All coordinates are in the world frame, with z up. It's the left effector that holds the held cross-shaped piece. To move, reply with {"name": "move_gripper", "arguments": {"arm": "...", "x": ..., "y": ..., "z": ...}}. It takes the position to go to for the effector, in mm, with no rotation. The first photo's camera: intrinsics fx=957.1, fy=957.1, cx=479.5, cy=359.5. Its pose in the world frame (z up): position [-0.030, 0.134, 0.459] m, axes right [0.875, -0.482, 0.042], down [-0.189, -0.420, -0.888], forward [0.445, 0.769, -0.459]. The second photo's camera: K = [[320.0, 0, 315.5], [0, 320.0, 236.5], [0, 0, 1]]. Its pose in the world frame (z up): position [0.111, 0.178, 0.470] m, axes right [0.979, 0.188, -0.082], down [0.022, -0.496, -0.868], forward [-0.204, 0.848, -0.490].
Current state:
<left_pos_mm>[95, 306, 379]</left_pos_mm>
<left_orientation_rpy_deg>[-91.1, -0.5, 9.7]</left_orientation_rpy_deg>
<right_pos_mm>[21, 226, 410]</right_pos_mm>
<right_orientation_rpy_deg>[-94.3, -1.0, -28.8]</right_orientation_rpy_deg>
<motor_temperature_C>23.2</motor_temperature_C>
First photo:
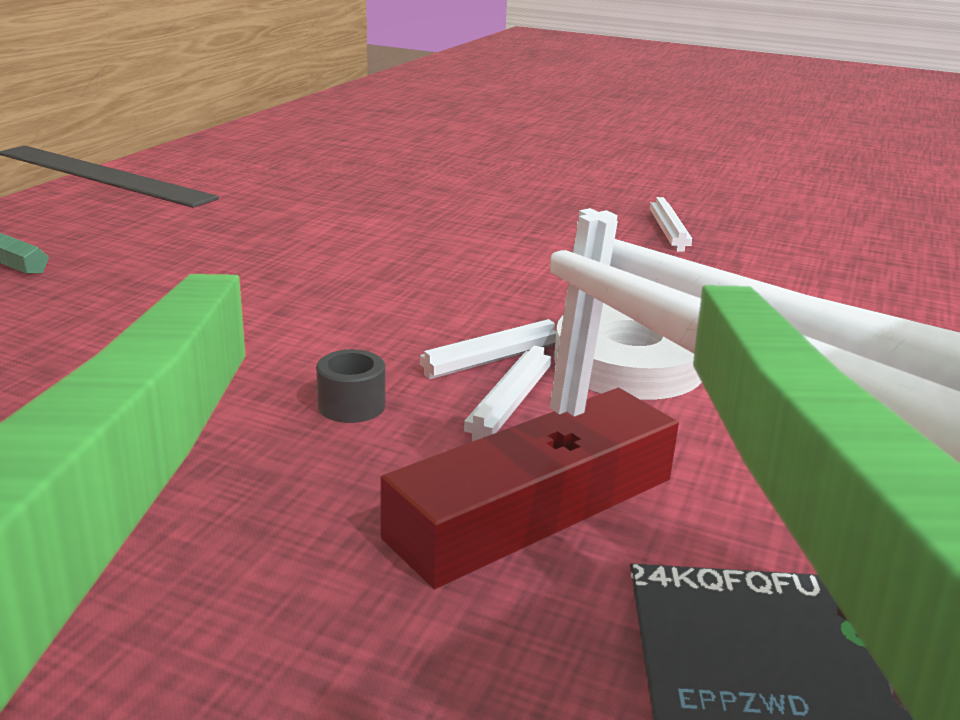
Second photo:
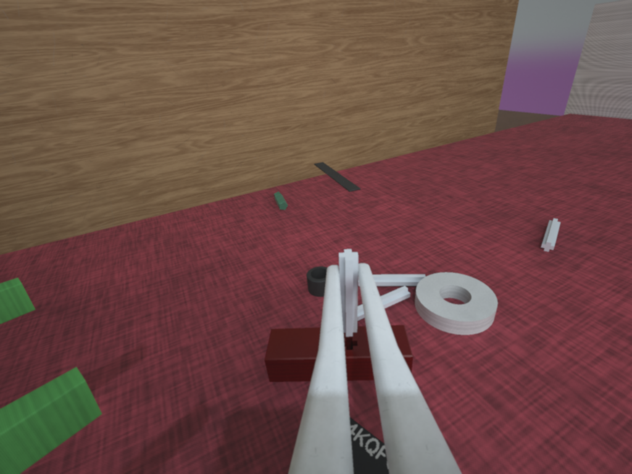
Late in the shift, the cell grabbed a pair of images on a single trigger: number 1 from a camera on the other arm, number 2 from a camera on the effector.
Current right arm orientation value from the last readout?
[-94.3, -1.0, -28.8]

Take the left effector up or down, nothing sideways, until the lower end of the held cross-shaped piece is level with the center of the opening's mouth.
{"name": "move_gripper", "arguments": {"arm": "left", "x": 95, "y": 306, "z": 369}}
